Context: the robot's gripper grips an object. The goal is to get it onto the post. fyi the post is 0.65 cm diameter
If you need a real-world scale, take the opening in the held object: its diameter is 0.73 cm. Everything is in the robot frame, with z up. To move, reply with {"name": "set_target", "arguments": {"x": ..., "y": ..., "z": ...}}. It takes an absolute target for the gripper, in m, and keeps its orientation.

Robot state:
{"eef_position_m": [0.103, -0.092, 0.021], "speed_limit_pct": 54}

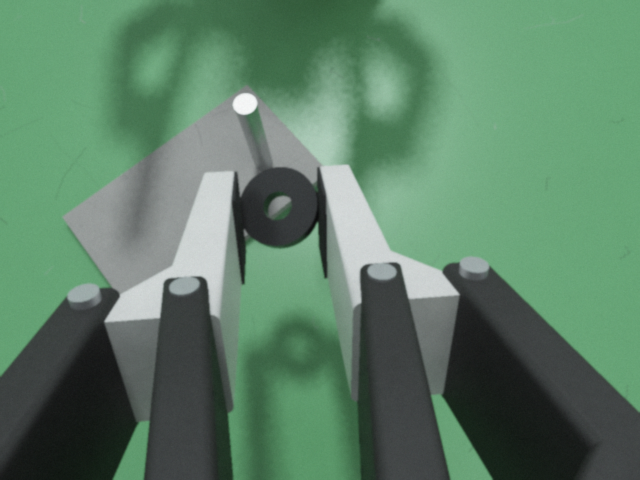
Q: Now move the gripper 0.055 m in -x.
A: {"name": "set_target", "arguments": {"x": 0.048, "y": -0.092, "z": 0.021}}
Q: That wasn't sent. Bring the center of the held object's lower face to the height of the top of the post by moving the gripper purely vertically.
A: {"name": "set_target", "arguments": {"x": 0.103, "y": -0.092, "z": 0.017}}
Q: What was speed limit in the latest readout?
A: 54%
